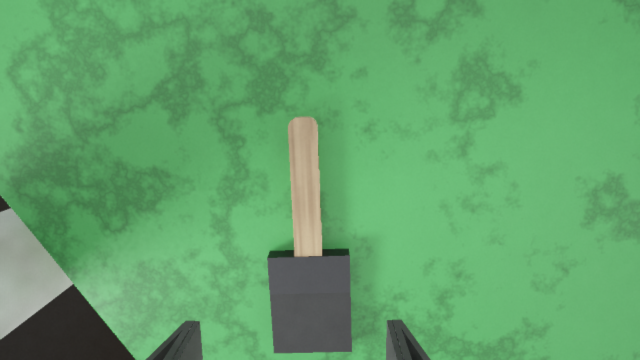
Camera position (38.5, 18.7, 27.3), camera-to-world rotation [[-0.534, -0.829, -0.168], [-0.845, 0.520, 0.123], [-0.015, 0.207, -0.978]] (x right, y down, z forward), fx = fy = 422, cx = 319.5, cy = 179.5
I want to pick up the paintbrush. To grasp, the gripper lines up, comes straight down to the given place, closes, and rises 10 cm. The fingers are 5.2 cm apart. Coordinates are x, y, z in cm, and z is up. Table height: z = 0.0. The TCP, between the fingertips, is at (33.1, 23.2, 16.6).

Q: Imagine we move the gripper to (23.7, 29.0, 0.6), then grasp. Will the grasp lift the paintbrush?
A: No

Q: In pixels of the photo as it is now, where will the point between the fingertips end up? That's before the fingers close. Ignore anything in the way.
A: (314, 350)
